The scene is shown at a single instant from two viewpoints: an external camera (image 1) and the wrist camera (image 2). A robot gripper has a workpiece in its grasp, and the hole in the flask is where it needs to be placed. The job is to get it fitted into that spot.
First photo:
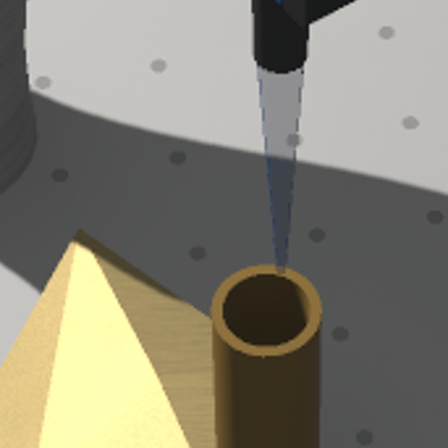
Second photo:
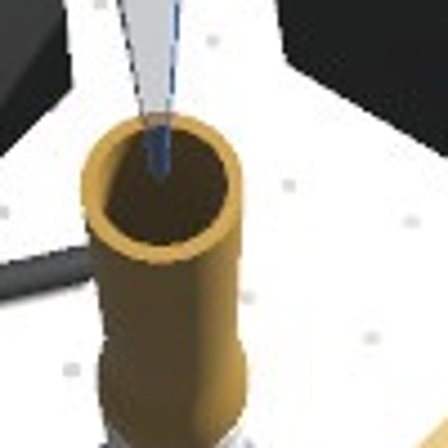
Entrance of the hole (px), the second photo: [161, 185]
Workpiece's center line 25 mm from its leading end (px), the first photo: [280, 166]
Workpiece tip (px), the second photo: [159, 176]
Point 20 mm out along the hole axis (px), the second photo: [157, 99]
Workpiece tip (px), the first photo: [281, 270]
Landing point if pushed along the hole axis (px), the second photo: [161, 209]
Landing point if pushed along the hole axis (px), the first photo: [281, 302]
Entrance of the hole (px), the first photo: [266, 310]
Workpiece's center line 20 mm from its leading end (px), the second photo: [154, 84]
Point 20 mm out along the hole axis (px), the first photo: [265, 230]
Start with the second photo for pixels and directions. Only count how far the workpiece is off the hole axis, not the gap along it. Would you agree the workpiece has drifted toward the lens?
Yes
